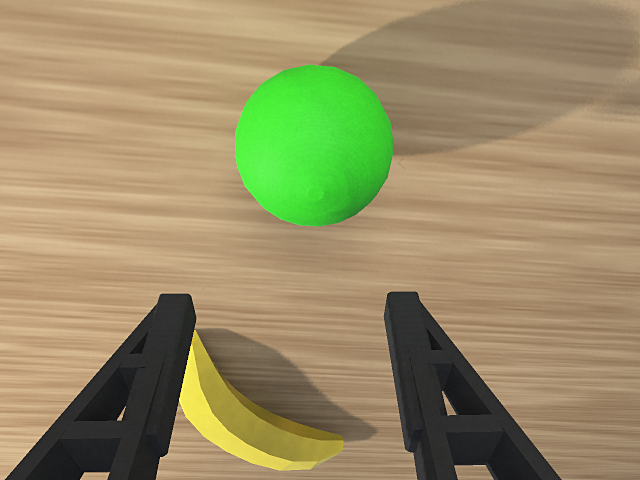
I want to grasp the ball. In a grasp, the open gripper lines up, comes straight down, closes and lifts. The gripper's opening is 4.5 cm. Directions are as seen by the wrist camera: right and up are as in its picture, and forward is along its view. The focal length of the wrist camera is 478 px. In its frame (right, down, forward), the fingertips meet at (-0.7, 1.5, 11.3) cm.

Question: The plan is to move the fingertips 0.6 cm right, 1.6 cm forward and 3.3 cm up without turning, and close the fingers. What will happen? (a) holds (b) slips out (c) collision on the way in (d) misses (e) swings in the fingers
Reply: a

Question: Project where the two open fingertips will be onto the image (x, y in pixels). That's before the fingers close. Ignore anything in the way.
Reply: (231, 173) and (397, 173)
